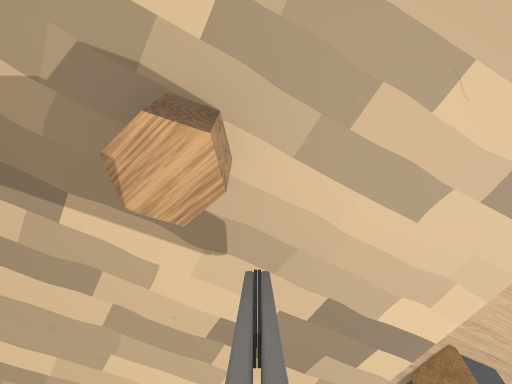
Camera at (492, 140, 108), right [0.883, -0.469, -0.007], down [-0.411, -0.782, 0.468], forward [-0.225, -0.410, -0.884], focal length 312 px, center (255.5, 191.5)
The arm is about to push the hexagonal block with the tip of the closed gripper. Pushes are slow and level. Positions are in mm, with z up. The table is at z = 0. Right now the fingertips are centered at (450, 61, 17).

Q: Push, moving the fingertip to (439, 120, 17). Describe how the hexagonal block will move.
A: It slides, and turns clockwise by about 50° (seen from above).

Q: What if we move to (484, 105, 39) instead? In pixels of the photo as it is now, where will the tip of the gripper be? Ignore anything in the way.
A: (295, 184)
